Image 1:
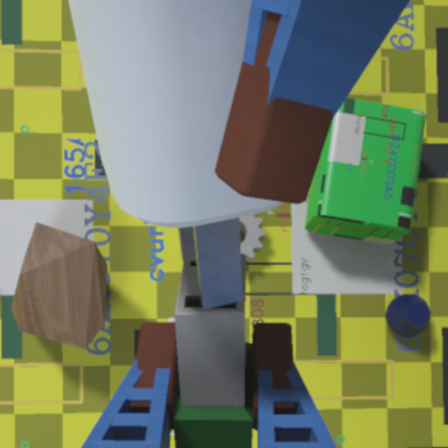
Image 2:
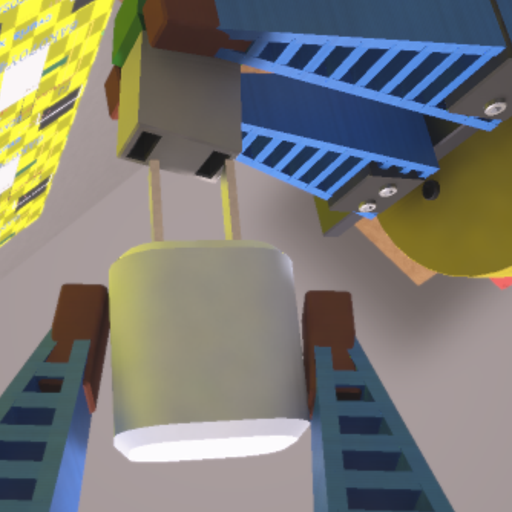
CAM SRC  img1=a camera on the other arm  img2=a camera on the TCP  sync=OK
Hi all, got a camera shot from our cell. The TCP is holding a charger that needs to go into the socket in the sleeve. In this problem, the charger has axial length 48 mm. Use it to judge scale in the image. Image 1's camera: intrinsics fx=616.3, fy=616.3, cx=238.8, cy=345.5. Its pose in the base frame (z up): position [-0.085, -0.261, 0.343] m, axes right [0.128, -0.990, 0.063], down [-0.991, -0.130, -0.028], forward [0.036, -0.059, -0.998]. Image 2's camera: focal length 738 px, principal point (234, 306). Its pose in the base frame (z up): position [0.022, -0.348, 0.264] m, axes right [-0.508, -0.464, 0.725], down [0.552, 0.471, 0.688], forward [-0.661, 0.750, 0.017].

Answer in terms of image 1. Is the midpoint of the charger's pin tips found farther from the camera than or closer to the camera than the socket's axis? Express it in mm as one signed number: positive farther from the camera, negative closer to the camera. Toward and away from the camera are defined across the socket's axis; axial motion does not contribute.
-2
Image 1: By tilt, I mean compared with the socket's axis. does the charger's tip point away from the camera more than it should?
yes
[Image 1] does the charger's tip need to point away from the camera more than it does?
no
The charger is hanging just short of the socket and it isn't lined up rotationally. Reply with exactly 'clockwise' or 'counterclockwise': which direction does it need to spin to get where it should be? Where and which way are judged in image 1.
clockwise
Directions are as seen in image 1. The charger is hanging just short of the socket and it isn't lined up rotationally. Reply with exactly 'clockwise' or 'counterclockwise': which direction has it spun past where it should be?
counterclockwise
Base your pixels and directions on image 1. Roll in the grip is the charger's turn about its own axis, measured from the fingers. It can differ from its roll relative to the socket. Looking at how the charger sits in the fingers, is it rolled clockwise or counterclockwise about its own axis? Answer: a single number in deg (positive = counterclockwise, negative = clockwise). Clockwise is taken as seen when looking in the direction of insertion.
-9
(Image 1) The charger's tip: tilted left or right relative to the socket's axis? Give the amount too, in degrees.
Right, 3°
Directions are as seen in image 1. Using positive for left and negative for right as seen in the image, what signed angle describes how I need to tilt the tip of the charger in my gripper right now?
3°
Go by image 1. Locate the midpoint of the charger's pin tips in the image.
(211, 280)
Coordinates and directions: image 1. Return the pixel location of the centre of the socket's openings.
(212, 280)
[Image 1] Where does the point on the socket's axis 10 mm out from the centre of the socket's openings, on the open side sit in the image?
(211, 225)
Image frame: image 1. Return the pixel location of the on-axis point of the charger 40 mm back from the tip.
(187, 6)
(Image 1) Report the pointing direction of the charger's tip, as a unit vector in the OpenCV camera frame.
[0.04, 0.72, 0.69]
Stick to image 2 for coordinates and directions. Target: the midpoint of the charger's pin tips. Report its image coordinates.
(190, 167)
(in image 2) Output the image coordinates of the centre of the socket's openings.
(178, 156)
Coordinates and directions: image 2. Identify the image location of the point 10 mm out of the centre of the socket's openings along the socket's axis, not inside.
(177, 206)
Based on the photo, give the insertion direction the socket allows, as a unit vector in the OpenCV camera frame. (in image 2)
[-0.01, -0.92, 0.39]
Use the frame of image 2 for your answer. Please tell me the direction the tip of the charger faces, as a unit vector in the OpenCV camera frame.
[-0.08, -0.95, 0.31]
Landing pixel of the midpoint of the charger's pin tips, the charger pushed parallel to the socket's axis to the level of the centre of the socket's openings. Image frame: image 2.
(190, 159)
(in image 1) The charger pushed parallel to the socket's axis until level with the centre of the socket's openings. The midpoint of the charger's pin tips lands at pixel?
(211, 287)
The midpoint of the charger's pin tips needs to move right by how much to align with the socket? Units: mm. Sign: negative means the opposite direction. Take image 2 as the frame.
-2
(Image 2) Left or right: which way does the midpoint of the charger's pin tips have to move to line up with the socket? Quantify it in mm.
Left, 2 mm
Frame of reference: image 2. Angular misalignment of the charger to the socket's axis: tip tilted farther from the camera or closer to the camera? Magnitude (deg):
Closer, 4°
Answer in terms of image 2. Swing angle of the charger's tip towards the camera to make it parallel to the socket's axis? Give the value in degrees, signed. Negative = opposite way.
-4
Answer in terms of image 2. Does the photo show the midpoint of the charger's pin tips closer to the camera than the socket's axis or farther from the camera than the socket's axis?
Farther
